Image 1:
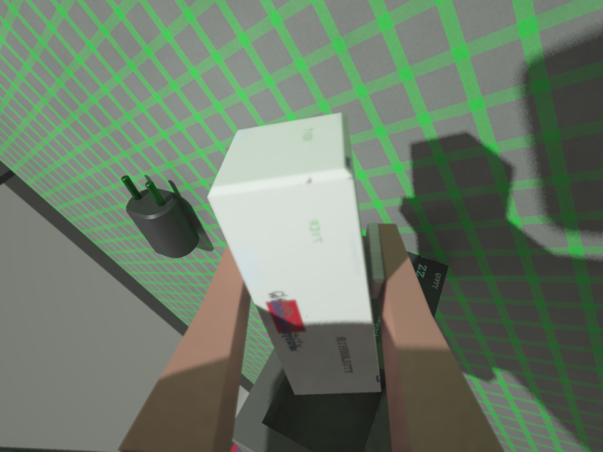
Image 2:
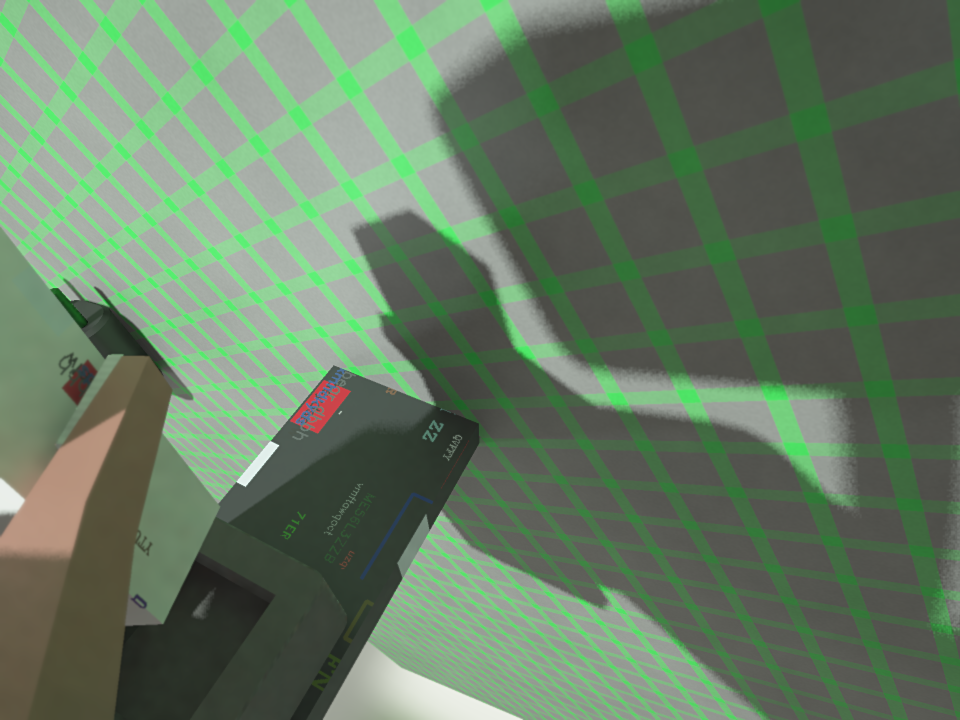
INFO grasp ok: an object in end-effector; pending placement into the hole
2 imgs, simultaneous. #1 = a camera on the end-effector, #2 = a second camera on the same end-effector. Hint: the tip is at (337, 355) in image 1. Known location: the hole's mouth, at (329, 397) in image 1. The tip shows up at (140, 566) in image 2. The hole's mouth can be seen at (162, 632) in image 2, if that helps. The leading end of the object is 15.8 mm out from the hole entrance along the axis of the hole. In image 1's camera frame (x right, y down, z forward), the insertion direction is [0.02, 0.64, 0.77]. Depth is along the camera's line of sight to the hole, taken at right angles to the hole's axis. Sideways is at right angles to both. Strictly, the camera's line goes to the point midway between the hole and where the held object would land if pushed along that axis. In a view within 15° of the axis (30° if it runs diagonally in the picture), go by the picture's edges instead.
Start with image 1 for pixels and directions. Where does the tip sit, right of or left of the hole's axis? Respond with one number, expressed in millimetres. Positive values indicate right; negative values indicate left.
0.4
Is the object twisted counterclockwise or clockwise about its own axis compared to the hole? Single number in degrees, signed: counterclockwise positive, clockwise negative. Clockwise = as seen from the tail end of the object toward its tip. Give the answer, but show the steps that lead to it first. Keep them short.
Across its tip, its midline runs from (301, 357) to (373, 353)
Matched to the hole, that would run from (305, 345) to (371, 367)
So it's rolled about 24° counterclockwise
Answer: 24
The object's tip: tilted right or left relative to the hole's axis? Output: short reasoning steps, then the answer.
Tip at (337, 355)
50 mm back along its center line: (294, 190)
If it were straight, that would be at (357, 228)
The difference has a component of 71.3 px left
At about 6.51 px/mm, that's 71.3 / 6.51 = 11.0 mm
Its tail end leans asin(11.0 / 50) = 13° that way, so its tip points right
Answer: Right
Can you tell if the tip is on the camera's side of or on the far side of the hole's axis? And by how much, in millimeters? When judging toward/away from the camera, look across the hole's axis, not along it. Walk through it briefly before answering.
Image 1: tip at (337, 355), hole at (329, 397)
Image 2: tip at (140, 566), hole at (162, 632)
Let g be the gap along the axis, d the offset away from image 1's camera, and s the offset to the right in image 1
s ≈ 0.4 mm
In image 1 it looks 9.6 mm out along the axis: 0.26 g + 0.97 d - 0.01 s = 9.6
In image 2 it looks 8.9 mm out along the axis: 0.51 g + 0.21 d - 0.83 s = 8.9
Solving: g = 15.8 mm, d = 5.7 mm
Answer: Far side, 5.7 mm
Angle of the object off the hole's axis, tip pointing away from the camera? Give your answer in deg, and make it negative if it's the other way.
-9
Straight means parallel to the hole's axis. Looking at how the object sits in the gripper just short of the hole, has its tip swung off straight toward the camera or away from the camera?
Its tip has swung 9° toward the camera.
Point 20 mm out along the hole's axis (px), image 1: (332, 373)
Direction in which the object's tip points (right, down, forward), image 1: [0.20, 0.76, 0.62]
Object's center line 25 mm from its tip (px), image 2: (32, 462)
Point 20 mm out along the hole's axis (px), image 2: (102, 594)
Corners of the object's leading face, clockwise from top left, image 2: (121, 522), (215, 514), (163, 621), (56, 625)
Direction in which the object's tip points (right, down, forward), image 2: [0.20, 0.76, 0.62]
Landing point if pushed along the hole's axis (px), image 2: (182, 599)
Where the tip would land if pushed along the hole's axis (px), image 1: (333, 376)
